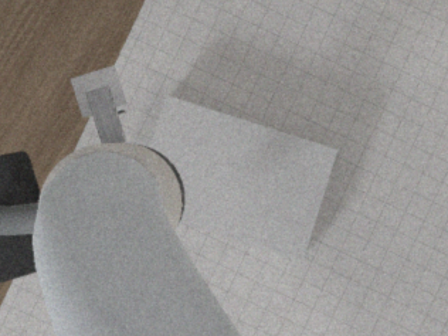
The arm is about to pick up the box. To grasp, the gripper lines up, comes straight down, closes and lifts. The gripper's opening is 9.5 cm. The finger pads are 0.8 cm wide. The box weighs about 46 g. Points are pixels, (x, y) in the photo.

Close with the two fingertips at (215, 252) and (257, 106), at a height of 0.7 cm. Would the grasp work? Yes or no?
Yes
